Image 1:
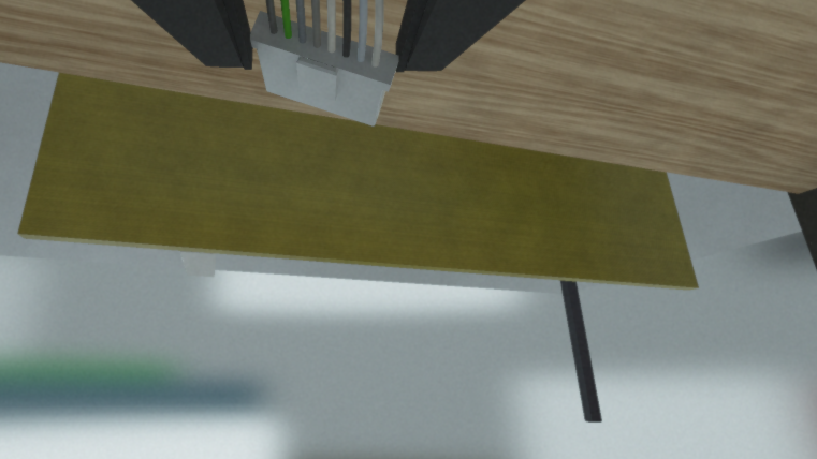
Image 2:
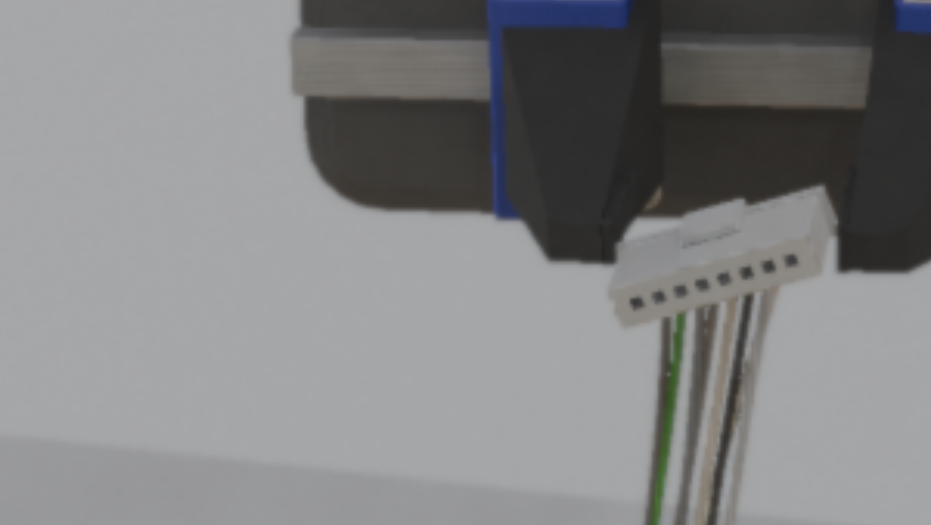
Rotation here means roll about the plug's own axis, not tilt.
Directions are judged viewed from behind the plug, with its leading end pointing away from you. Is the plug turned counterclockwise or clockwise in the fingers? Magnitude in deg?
Clockwise, 19 degrees
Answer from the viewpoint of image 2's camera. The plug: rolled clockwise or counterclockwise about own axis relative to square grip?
Counterclockwise
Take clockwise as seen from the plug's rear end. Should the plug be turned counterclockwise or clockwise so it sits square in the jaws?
Counterclockwise
